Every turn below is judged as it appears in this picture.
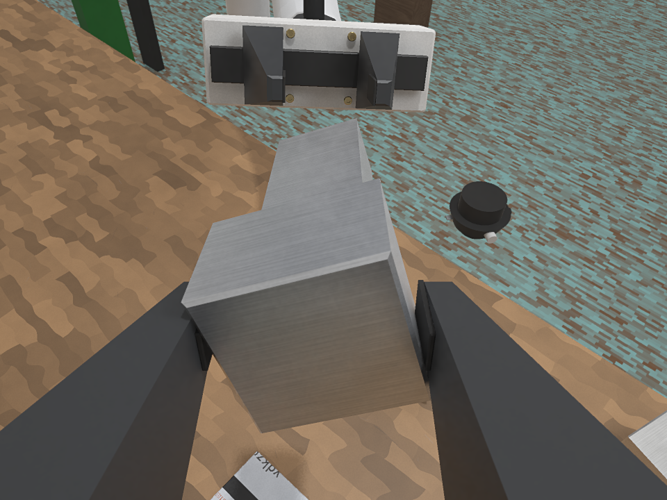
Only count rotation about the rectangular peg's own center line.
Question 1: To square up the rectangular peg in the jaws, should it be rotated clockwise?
yes
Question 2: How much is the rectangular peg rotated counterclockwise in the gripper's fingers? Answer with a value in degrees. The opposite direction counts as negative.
+17
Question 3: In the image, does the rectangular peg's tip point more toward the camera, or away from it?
away
